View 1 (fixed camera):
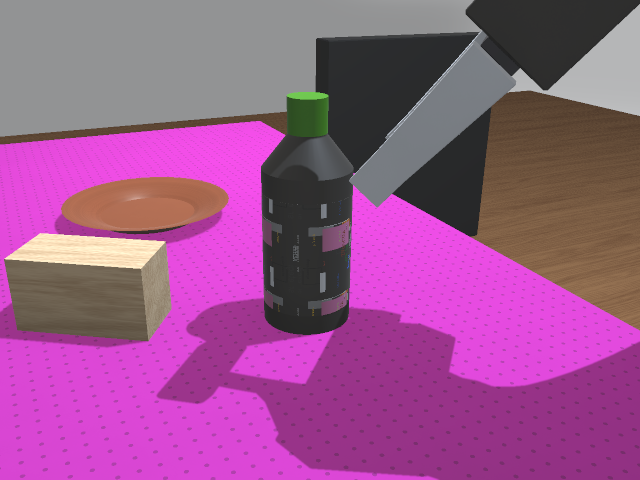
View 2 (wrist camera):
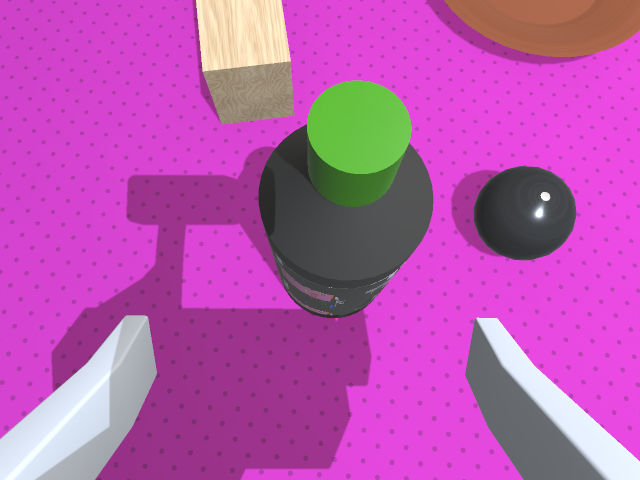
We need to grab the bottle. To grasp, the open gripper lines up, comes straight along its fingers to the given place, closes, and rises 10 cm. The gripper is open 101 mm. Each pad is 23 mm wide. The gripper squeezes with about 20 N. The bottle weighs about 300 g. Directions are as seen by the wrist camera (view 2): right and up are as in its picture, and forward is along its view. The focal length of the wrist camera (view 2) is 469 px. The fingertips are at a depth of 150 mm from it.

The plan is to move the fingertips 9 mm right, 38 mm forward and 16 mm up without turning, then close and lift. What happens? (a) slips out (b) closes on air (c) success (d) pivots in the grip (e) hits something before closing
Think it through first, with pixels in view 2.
Open fingertips: (208, 285) and (460, 286)
Their height above the table: 92 mm
Way in: clear.
The fingers overlap it by 17 mm from their tips.
They meet a corner or a slope.
That's too steep for friction to hold.
Answer: a
